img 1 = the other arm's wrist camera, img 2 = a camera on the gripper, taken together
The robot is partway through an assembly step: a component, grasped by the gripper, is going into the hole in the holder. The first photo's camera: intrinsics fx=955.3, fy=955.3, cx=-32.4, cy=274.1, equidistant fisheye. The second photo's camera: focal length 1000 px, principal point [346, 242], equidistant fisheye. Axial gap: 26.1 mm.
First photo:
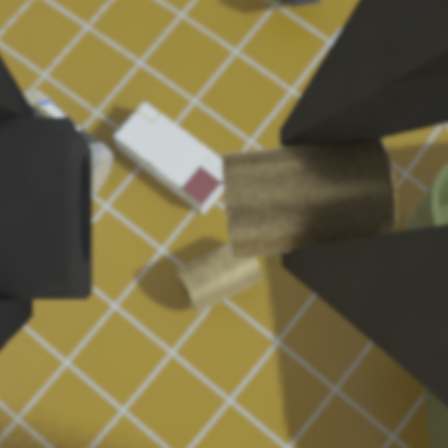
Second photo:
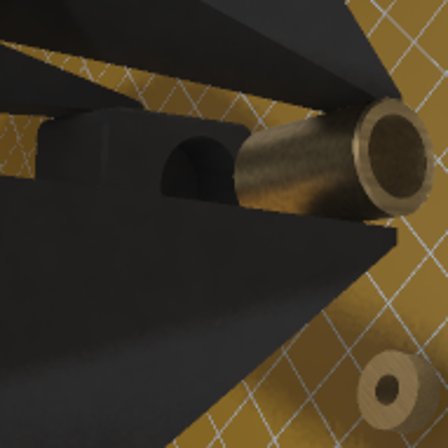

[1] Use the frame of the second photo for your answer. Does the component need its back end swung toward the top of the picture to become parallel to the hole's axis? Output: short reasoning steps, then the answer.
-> Tip at [275, 181]
20 mm back along its center line: [354, 165]
If it were straight, that would be at [356, 178]
The difference has a component of 13.3 px toward the top of the picture
At about 6.07 px/mm, that's 13.3 / 6.07 = 2.2 mm
Its back end leans asin(2.2 / 20) = 6° that way, so its tip points toward the bottom of the picture
=> No
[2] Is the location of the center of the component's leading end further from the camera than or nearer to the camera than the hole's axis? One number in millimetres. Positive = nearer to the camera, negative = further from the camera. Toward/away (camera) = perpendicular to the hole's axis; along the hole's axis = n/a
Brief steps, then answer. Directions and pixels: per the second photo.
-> The second photo: tip at [275, 181], hole at [202, 186]
The first photo: tip at [226, 206], hole at [86, 209]
Let g be the gap along the axis, d the offset away from the second photo's camera, and s the offset downward in the second photo
s ≈ -0.4 mm
In the second photo it looks 13.2 mm out along the axis: 0.61 g + 0.79 d = 13.2
In the first photo it looks 25.6 mm out along the axis: 0.99 g + 0.11 d = 25.6
Solving: g = 26.3 mm, d = -3.6 mm
=> 3.6
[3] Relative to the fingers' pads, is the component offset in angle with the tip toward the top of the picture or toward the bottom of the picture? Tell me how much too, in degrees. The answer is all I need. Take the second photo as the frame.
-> 6 degrees down
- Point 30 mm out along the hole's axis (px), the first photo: [247, 208]
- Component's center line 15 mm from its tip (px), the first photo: [308, 197]
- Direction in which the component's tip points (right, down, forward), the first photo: [-0.96, 0.11, 0.24]
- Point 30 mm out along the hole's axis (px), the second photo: [304, 182]
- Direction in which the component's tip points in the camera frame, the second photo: [-0.70, 0.09, 0.71]
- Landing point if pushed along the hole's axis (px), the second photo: [188, 185]
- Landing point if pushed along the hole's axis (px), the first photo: [84, 207]
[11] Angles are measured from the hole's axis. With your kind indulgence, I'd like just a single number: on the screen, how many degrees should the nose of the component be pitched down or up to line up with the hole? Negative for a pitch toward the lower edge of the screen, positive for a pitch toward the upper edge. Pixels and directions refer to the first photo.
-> +6°
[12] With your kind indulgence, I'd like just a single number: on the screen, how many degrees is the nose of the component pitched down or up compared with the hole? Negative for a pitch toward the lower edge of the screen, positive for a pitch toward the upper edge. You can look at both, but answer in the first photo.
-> -6°
